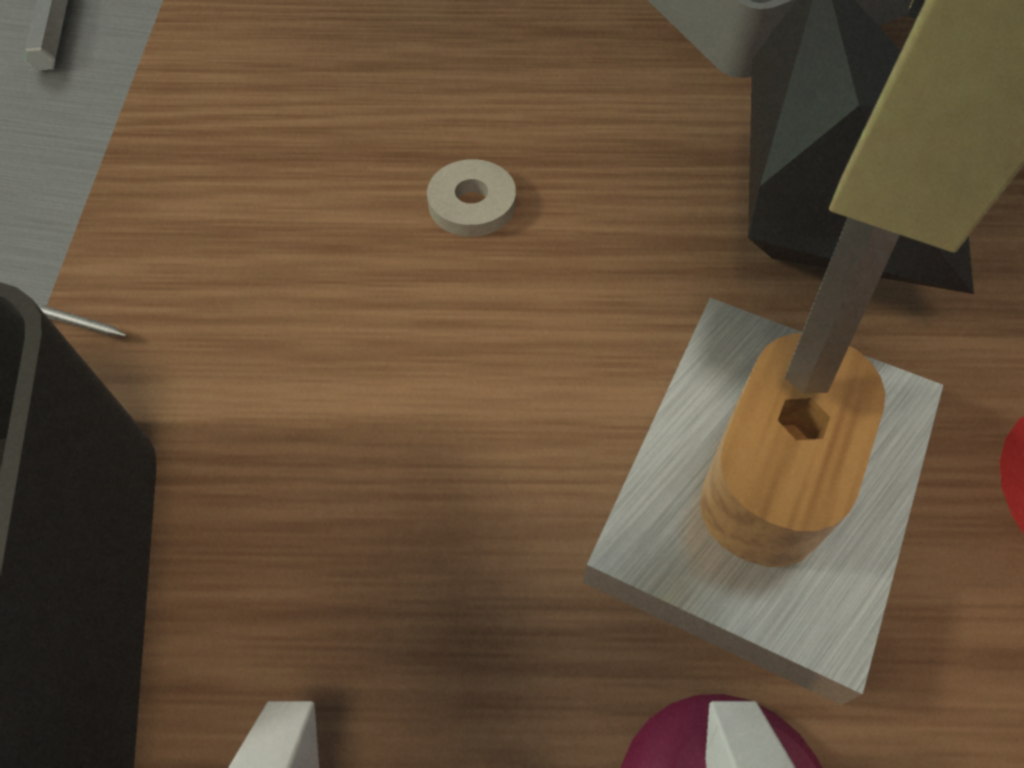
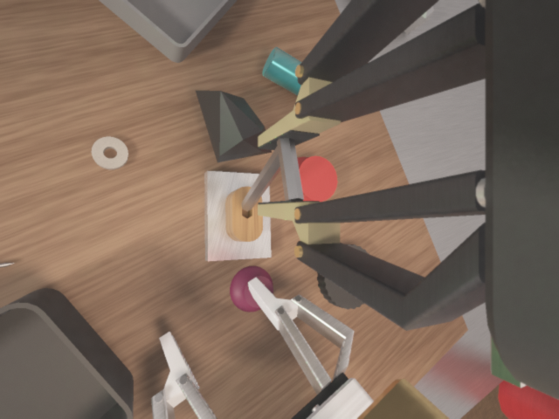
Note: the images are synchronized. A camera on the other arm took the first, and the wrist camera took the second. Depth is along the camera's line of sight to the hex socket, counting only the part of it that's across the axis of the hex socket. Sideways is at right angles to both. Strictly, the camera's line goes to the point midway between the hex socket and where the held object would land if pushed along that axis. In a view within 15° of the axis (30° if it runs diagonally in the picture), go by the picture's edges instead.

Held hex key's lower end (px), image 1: x=807, y=380
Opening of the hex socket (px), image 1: x=803, y=418
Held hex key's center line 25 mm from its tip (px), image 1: x=857, y=262
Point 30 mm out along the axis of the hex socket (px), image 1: x=866, y=320
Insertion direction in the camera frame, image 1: [0.00, 0.51, 0.86]
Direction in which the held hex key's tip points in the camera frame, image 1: [-0.06, 0.72, 0.69]
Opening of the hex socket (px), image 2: x=247, y=212
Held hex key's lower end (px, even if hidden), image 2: x=246, y=206
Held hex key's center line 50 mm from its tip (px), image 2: x=267, y=175
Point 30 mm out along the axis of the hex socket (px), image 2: x=262, y=208
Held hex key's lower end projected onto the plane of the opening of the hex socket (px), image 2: x=244, y=206
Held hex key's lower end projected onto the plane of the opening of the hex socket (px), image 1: x=797, y=396

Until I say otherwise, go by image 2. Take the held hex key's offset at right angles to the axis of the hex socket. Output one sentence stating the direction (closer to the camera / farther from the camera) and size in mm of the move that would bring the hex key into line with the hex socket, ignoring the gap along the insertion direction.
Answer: Move it 1 mm farther from the camera.

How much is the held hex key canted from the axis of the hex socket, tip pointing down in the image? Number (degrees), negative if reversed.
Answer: 16

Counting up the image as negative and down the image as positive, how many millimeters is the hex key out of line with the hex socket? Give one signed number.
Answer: -4 mm

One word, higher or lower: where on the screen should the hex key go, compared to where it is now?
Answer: lower

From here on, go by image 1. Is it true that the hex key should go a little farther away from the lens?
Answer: No

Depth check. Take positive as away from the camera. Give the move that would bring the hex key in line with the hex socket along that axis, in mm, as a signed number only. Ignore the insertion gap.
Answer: -4
